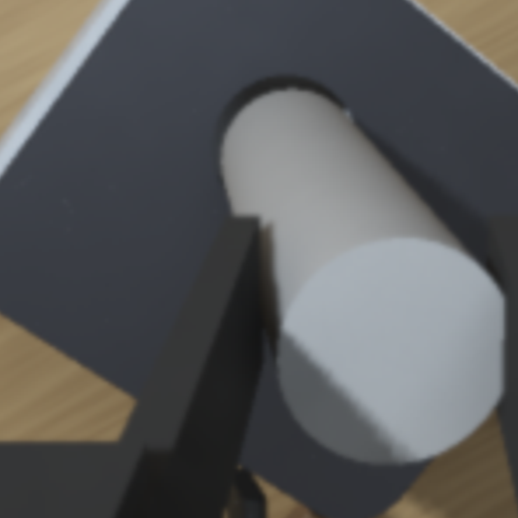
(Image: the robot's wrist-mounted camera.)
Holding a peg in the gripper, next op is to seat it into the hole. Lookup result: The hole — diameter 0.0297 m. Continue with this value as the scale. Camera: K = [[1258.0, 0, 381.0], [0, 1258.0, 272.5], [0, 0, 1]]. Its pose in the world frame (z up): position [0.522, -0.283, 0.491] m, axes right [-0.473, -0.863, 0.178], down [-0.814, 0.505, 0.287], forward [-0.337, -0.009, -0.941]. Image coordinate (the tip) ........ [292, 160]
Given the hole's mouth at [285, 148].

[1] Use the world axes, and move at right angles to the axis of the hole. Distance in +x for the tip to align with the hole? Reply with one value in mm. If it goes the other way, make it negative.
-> 0.9

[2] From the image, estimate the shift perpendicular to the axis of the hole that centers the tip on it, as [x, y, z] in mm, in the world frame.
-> [0.9, 0.0, 0.0]

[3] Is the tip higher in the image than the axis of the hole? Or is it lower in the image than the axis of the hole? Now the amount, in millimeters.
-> 0.9 mm lower

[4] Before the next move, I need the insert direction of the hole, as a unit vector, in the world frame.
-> [0.00, 0.00, -1.00]

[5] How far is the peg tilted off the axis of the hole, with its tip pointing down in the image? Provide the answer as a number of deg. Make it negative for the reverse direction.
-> 0
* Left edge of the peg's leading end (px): [221, 162]
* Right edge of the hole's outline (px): [358, 146]
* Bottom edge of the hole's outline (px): [287, 219]
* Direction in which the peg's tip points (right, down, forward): [-0.18, -0.29, 0.94]

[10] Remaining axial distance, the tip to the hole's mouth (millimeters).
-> Unclear when looking along the axis: probably 0 to 24 mm. A look from the side would settle it.
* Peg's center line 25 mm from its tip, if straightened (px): [307, 188]
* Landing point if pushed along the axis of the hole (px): [288, 152]
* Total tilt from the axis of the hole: 0 degrees
